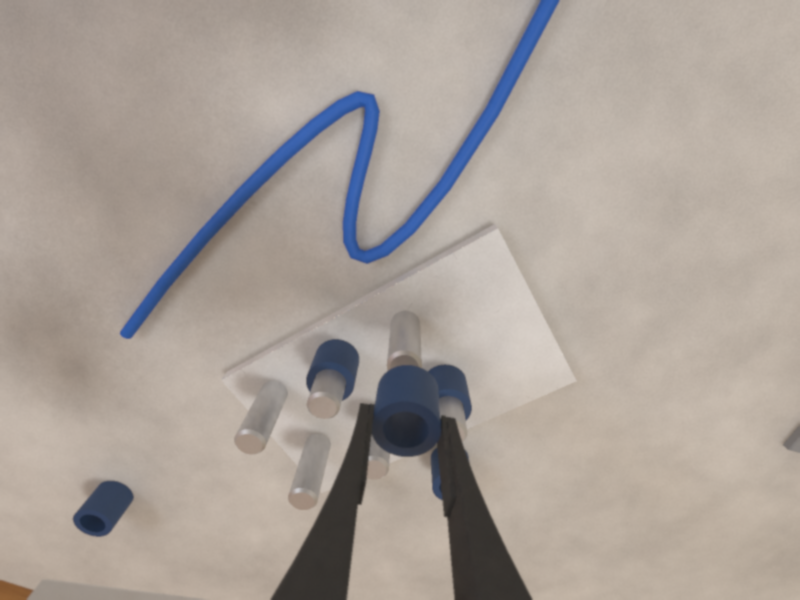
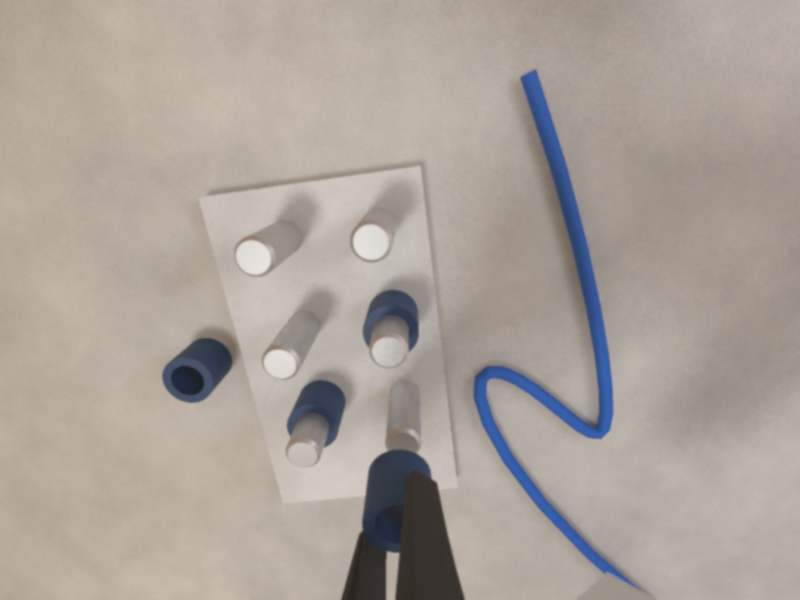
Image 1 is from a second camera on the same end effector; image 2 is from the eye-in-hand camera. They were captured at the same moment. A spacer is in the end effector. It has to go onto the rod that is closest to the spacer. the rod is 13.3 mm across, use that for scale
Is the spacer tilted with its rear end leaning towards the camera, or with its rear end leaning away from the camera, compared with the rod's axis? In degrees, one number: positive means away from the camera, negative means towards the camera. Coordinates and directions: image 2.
-1
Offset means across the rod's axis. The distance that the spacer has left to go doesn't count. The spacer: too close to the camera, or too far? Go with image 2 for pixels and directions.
Too far
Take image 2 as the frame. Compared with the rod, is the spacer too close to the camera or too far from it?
Too far
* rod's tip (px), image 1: [404, 367]
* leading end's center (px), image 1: [407, 390]
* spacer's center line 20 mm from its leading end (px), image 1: [405, 429]
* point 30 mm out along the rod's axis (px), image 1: [402, 420]
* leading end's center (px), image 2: [399, 475]
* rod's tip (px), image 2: [403, 445]
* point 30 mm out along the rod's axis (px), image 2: [400, 510]
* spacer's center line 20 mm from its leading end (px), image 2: [398, 524]
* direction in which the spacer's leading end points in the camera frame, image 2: [0.01, -0.30, 0.95]
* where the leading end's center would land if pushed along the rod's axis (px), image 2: [400, 448]
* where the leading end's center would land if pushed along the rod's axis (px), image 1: [408, 368]
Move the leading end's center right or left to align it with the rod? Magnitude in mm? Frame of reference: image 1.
left, 1 mm
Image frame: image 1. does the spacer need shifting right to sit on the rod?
no
